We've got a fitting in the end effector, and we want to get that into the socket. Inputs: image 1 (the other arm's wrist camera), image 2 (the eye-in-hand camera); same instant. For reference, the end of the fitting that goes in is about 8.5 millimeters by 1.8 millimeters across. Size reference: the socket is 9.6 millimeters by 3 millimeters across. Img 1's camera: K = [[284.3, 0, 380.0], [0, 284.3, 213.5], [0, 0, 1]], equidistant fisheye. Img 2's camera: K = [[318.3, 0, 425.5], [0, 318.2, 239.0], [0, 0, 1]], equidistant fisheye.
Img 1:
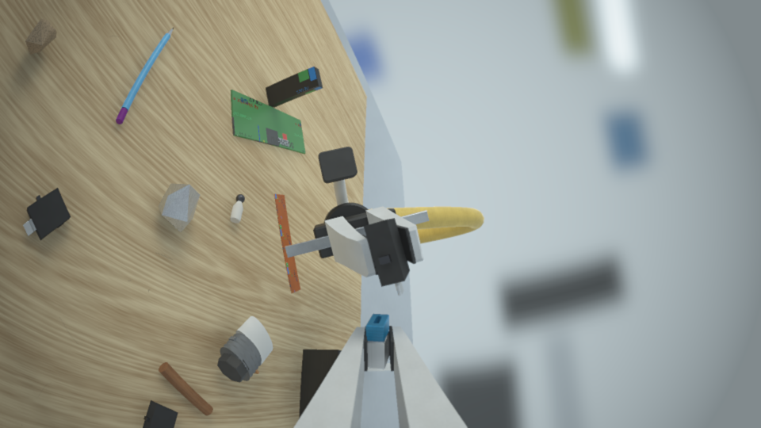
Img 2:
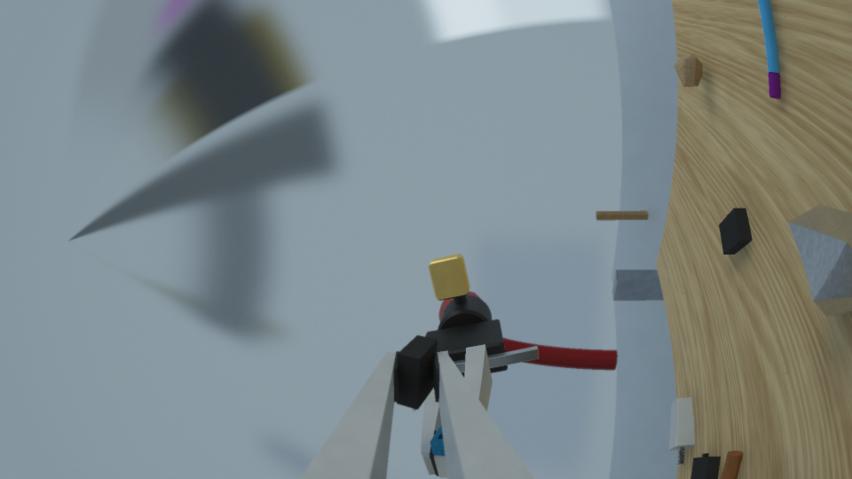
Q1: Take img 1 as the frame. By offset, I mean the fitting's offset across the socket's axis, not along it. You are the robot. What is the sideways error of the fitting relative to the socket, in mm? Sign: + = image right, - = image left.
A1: +12.2 mm
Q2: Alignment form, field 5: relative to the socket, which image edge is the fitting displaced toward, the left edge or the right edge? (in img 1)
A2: Right edge
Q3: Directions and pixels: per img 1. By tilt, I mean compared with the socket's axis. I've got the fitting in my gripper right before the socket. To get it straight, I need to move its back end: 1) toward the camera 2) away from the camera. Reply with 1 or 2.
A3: 1
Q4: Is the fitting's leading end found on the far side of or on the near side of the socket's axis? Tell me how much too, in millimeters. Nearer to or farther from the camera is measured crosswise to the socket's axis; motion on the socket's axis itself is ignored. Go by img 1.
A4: Near side, 3.9 mm
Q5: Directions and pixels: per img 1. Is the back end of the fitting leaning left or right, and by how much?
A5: Left, 15°
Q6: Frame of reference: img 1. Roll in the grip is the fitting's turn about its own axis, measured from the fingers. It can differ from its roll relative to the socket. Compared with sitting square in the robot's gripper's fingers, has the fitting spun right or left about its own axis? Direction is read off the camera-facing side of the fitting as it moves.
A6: Left
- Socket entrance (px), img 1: [377, 319]
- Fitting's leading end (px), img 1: [401, 293]
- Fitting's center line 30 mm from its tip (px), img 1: [384, 235]
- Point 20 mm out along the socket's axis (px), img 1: [376, 284]
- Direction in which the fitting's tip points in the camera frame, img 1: [0.28, 0.96, -0.05]
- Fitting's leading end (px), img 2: [416, 406]
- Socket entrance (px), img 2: [443, 433]
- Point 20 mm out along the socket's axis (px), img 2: [435, 402]
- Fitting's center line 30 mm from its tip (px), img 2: [417, 358]
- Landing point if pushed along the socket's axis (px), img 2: [422, 430]
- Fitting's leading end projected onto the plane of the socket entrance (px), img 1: [401, 322]
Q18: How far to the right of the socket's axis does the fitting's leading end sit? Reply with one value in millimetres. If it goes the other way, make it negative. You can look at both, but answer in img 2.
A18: -10.3
